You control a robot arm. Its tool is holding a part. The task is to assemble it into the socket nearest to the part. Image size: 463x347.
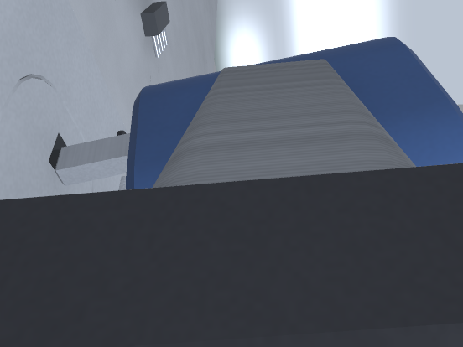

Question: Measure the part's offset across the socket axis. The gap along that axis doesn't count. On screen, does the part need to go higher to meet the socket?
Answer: Yes
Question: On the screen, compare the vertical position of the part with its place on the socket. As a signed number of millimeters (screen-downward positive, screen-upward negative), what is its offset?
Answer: +1.4 mm
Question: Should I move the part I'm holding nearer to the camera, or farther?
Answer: I should move it farther.
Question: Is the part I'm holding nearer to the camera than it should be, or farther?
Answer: It's nearer than it should be.
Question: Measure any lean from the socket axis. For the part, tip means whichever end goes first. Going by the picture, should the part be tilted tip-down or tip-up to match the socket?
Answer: tip-up
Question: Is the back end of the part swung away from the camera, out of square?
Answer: Yes
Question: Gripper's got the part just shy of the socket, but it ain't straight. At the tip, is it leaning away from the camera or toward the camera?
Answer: Toward
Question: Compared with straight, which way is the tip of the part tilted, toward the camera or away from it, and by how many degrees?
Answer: Toward the camera, 3°
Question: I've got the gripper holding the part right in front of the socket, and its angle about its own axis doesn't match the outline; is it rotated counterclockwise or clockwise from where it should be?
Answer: It's rotated 7° clockwise from where it should be.
